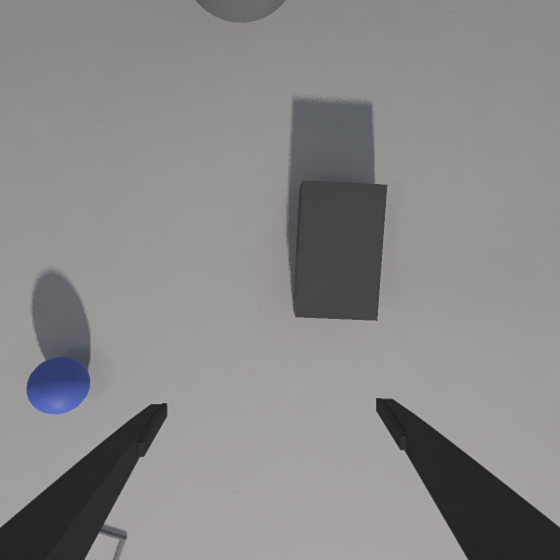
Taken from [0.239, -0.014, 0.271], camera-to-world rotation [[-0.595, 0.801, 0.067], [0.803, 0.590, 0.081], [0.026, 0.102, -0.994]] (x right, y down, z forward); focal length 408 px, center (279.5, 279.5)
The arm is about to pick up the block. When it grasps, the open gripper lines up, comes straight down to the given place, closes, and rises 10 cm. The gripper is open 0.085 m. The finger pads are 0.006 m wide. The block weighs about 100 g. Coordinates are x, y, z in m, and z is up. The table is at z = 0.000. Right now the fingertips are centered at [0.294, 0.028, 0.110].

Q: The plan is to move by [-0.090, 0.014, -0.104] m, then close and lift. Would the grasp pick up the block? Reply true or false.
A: false
